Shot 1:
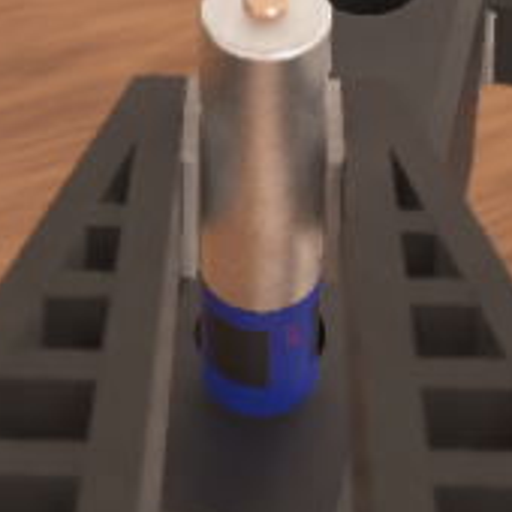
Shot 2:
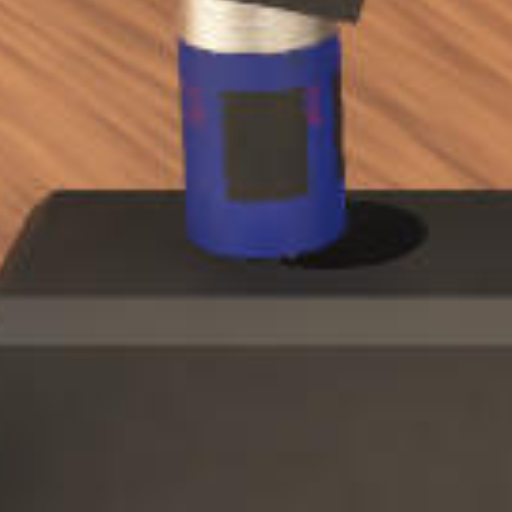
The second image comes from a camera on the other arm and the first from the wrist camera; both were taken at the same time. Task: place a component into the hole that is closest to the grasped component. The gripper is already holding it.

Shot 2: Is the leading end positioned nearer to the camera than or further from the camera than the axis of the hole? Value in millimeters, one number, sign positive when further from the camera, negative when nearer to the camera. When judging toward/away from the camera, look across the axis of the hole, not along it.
-0.4
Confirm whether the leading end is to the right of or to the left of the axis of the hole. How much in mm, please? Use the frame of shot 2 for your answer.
left, 4.6 mm
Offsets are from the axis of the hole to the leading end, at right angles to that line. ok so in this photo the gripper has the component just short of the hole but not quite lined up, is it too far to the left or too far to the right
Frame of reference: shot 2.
too far to the left
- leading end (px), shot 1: (258, 370)
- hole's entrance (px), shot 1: (260, 333)
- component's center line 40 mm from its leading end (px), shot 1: (264, 46)
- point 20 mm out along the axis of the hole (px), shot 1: (262, 182)
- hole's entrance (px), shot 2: (336, 234)
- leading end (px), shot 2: (267, 232)
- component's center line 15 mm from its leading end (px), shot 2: (258, 17)
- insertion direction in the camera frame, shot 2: [0.00, 0.95, 0.30]
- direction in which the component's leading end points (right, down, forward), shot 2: [0.00, 0.95, 0.30]
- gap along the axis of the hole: 0.5 mm
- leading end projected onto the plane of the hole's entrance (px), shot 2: (267, 239)
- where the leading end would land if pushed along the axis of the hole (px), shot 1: (258, 374)
